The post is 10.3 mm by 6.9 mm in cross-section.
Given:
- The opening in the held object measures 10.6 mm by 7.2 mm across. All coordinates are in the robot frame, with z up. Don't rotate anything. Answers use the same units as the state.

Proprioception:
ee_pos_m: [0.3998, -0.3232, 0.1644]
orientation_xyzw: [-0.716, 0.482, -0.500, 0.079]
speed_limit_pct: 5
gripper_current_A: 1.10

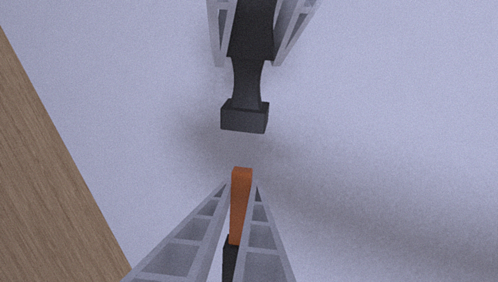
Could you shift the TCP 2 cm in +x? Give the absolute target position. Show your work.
Now at [0.3998, -0.3232, 0.1644]
Move by [0.0200, 0.0000, 0.0000]
x: 0.3998 + 0.0200 = 0.4198
y: -0.3232 + 0.0000 = -0.3232
z: 0.1644 + 0.0000 = 0.1644
Answer: [0.4198, -0.3232, 0.1644]
